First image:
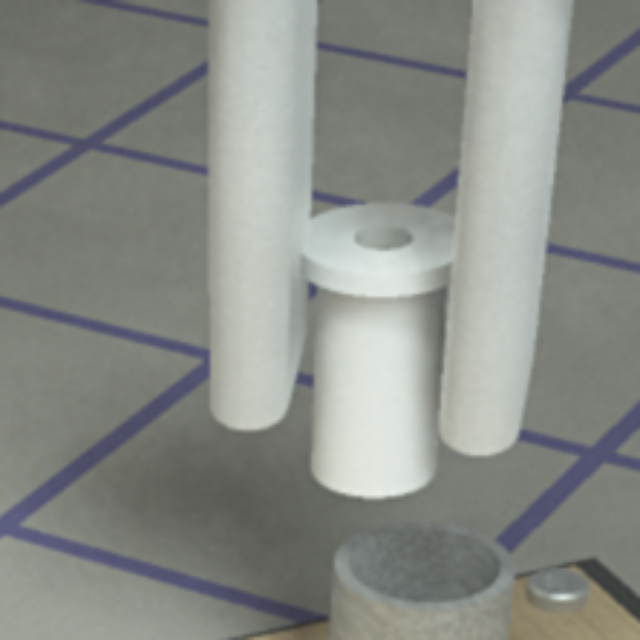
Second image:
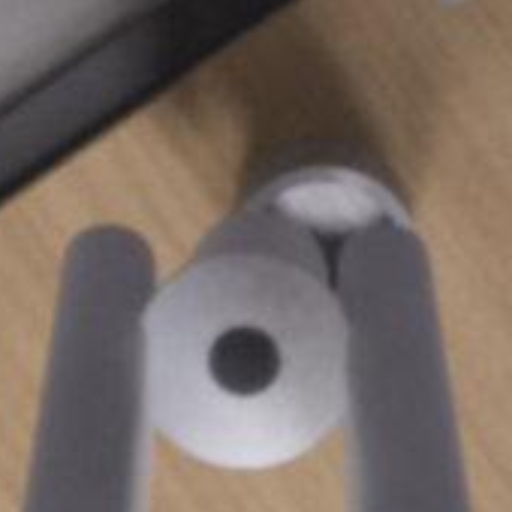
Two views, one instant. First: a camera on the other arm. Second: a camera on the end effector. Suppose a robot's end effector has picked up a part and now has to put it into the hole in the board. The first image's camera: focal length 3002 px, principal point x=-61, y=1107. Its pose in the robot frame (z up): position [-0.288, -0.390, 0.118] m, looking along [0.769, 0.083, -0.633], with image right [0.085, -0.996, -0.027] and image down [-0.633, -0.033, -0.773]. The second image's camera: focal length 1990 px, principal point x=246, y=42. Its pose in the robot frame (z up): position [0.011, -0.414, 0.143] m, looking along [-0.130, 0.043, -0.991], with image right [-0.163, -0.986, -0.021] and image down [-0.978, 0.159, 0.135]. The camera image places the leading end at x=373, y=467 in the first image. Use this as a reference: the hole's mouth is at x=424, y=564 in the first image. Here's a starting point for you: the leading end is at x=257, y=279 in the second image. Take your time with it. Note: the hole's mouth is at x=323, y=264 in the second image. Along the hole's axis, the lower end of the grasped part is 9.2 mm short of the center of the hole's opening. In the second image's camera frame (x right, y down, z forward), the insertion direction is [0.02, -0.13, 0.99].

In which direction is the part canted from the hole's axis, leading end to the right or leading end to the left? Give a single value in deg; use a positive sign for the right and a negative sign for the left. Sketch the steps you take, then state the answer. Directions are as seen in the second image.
Leading end at x=257, y=279
20 mm back along its center line: x=246, y=350
If it were straight, that would be at x=252, y=349
The difference has a component of 6.9 px to the left
At about 13.87 px/mm, that's 6.9 / 13.87 = 0.5 mm
Its tail end leans asin(0.5 / 20) = 1° that way, so its leading end points to the right
Answer: 1

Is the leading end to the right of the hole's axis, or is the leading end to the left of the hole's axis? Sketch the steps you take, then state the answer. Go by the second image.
Leading end at x=257, y=279, hole at x=323, y=264
Gap along the axis ≈ 9.2 mm
Pushed straight in, it lands at x=259, y=252
Its miss has a component of 64.3 px to the left
Scale that way ≈ 11.55 px/mm
Offset = 64.3 / 11.55 = 5.6 mm
Answer: Left
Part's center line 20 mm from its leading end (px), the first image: x=382, y=265
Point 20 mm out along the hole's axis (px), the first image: x=440, y=370
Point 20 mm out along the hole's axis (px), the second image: x=327, y=328
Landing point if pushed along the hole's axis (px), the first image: x=367, y=554

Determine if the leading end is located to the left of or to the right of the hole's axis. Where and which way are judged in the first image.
Left

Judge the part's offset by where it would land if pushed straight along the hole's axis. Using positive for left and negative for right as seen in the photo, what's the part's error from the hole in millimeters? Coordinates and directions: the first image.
+5.5 mm
